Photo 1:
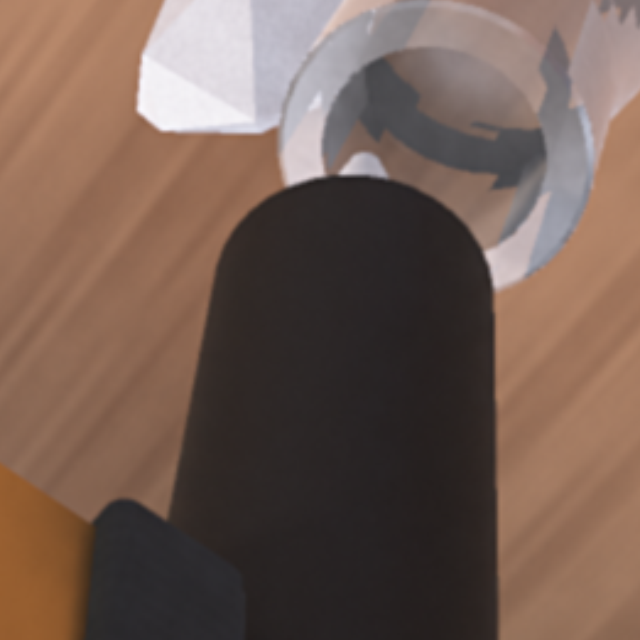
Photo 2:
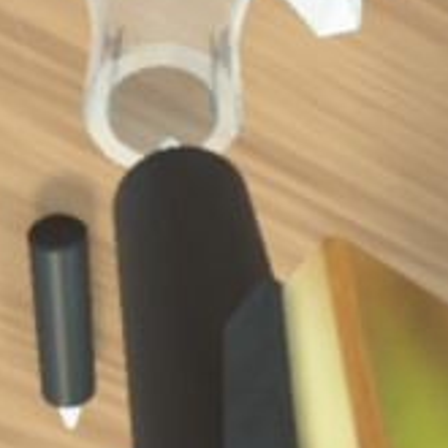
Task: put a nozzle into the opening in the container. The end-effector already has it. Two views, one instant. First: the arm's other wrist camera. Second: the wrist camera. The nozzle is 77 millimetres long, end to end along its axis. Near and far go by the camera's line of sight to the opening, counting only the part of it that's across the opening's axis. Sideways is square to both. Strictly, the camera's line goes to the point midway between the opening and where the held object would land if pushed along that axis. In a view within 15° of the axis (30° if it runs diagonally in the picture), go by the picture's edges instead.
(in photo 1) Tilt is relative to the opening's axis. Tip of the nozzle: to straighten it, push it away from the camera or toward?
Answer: Away
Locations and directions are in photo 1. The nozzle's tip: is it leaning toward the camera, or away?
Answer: toward
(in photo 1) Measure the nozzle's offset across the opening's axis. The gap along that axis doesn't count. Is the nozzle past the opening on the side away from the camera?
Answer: Yes
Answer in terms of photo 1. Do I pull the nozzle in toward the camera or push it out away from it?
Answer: Pull it in toward the camera, 2.2 mm.
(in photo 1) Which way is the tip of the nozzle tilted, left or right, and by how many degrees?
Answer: Left, 10 degrees
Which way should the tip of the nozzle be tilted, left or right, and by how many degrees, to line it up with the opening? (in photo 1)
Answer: Right, 10 degrees
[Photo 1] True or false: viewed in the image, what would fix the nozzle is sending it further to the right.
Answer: True
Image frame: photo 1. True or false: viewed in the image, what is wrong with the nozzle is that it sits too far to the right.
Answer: False
